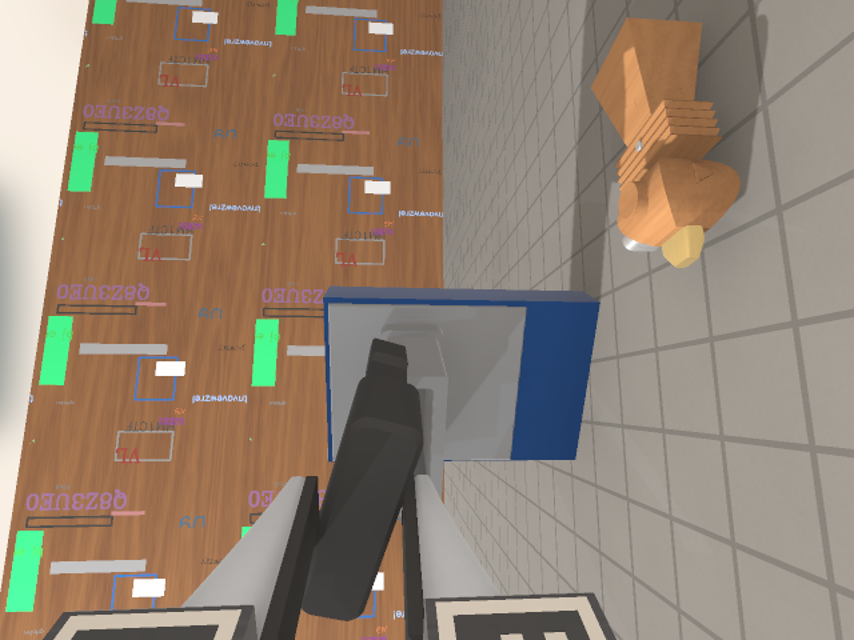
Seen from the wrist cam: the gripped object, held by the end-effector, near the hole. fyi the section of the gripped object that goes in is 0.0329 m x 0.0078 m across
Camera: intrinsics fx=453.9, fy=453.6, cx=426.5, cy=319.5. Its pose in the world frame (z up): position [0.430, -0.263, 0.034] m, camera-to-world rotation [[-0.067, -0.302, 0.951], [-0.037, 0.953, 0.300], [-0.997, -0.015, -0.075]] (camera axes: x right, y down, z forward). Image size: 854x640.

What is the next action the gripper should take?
Turn the gripped object 15.6 degrees counterclockwise, as seen from its tail end. Shift the gripped object 10 mm right and 15 mm farther from the camera. Then guide it straight in.
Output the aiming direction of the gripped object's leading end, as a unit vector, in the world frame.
[1.00, 0.00, -0.01]
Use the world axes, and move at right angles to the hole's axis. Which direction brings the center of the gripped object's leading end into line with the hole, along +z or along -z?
-z
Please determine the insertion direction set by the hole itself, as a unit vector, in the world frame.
[1.00, 0.00, 0.00]
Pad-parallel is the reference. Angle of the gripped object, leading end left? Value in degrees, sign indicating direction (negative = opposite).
-0.8
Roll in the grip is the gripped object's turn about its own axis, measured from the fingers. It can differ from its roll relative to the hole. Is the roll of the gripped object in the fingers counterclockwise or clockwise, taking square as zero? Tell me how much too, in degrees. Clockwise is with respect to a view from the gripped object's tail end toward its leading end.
clockwise, 15.6 degrees
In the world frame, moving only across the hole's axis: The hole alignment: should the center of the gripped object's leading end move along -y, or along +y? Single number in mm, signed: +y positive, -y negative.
15
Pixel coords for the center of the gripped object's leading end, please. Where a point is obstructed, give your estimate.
(372, 398)
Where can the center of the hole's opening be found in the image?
(414, 450)
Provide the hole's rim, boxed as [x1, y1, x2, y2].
[394, 388, 434, 507]
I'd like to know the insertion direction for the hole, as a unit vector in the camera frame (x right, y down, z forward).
[-0.07, -0.30, 0.95]
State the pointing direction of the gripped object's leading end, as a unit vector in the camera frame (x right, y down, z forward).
[-0.06, -0.30, 0.95]
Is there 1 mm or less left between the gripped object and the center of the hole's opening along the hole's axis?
yes
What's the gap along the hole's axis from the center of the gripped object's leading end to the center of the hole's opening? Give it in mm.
0 mm
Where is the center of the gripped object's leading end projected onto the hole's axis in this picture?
(414, 450)
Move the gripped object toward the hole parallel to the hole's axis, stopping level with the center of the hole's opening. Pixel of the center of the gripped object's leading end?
(372, 397)
